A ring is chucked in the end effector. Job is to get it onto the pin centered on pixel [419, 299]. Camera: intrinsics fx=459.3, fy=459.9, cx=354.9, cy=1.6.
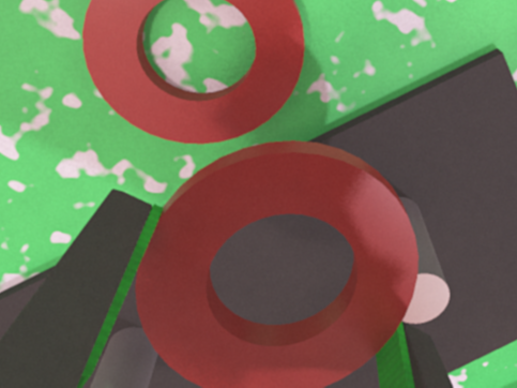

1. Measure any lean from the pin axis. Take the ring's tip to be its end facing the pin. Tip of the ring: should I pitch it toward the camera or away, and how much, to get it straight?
Toward, 3.7°

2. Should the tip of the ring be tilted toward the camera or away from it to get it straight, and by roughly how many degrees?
Toward the camera, 3.7°

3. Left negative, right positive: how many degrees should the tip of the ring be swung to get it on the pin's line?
3.0°

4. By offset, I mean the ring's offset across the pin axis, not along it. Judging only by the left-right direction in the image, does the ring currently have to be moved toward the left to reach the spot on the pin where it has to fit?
No

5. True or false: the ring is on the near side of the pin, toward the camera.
True

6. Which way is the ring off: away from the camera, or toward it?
toward

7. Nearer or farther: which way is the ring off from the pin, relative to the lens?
Nearer
